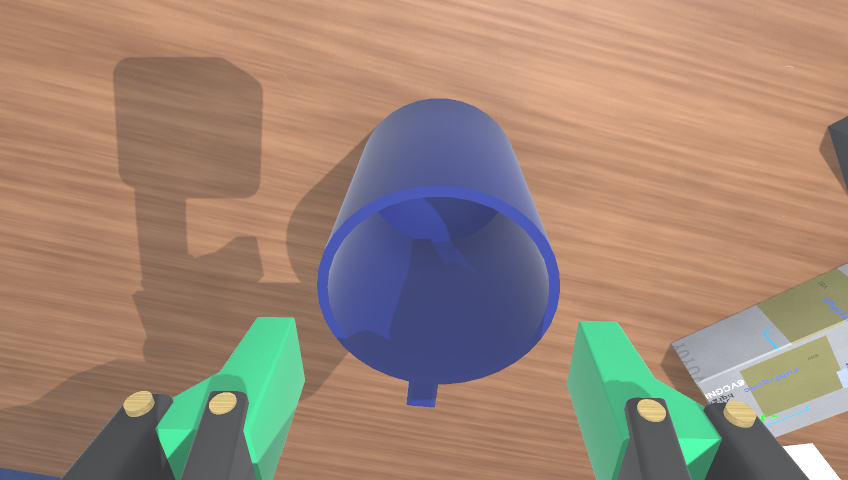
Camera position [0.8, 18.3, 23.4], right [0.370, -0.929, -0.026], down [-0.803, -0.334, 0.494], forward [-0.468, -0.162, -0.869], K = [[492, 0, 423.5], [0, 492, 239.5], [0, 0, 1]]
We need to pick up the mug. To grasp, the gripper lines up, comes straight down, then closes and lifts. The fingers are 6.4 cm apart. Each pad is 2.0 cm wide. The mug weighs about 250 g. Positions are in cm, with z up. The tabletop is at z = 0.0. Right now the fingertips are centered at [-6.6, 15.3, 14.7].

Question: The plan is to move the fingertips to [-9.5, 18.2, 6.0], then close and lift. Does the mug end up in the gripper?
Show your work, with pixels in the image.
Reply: Open fingertips: [265, 232] and [422, 233]
Their height above the table: 6.0 cm
Way in: clear.
The fingers overlap it by 4.3 cm from their tips.
Width at the pads: 0.7 cm
Once gripped, the pads press on it about 10° from head-on.
Weight: about 250 g
Center of mass: [436, 229], 3.7 cm horizontally from the middle of where it's gripped
The pads can hold that.
Answer: Yes
